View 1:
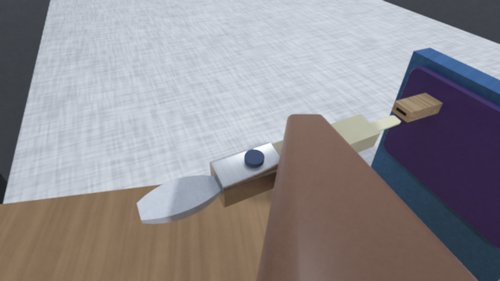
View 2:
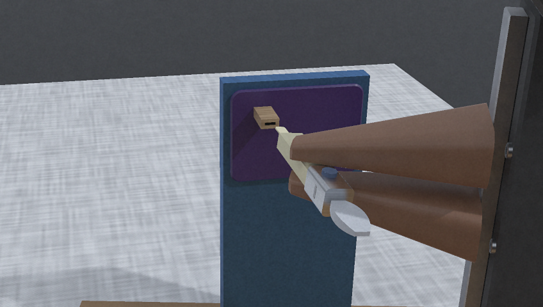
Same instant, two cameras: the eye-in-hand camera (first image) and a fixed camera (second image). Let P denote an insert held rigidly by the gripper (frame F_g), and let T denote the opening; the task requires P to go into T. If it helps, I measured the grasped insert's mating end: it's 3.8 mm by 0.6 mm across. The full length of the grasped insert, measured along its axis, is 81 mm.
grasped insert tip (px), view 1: [397, 118]
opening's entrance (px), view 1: [401, 111]
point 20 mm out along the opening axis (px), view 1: [351, 126]
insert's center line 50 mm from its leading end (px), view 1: [259, 169]
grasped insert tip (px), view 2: [279, 127]
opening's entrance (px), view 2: [270, 123]
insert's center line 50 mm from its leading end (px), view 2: [324, 185]
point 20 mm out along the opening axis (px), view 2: [283, 143]
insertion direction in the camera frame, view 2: [-0.24, -0.40, 0.89]
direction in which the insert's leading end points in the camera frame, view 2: [-0.28, -0.41, 0.87]
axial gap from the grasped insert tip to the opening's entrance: 4.1 mm
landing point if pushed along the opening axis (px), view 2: [276, 123]
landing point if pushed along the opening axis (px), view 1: [407, 116]

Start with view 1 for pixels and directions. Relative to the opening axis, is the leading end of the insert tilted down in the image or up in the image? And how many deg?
up, 3°

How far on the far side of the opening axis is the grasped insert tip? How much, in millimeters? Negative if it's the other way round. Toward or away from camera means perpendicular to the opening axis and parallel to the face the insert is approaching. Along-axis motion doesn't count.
-1.8

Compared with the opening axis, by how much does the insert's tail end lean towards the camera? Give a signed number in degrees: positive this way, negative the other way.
1

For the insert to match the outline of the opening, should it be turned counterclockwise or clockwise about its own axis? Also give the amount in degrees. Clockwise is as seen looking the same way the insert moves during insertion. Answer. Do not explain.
counterclockwise, 7°

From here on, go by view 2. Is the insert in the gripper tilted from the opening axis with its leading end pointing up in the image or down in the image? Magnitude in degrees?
up, 1°

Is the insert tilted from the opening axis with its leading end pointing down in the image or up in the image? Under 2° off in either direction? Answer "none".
none
